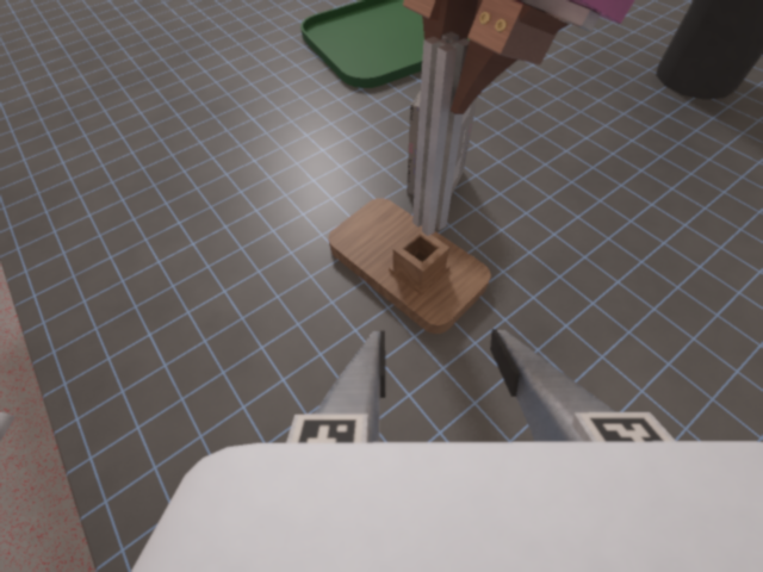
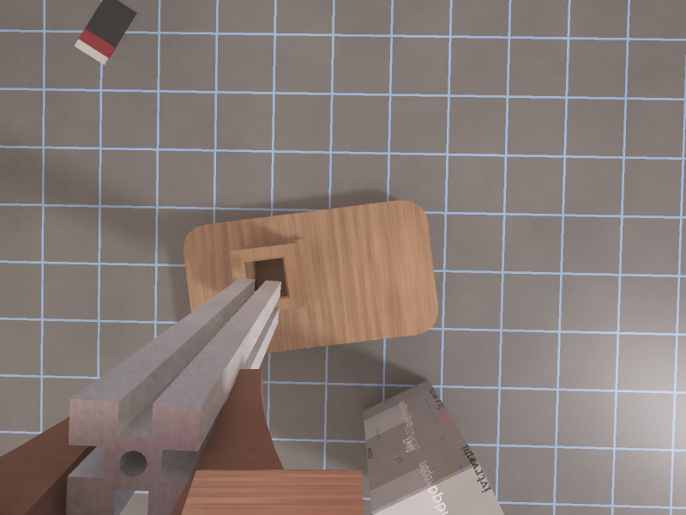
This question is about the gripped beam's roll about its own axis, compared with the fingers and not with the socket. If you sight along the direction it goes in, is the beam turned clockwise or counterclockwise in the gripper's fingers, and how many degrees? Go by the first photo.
Clockwise, 4.8 degrees
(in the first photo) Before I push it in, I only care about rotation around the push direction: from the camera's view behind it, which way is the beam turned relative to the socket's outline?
Clockwise
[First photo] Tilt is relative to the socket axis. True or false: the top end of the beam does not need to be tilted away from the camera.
True
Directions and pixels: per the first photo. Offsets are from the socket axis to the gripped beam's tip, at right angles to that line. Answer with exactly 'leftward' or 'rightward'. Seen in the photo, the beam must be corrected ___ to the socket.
leftward
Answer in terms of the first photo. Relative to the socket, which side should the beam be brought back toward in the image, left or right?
Left
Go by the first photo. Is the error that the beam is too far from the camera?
Yes
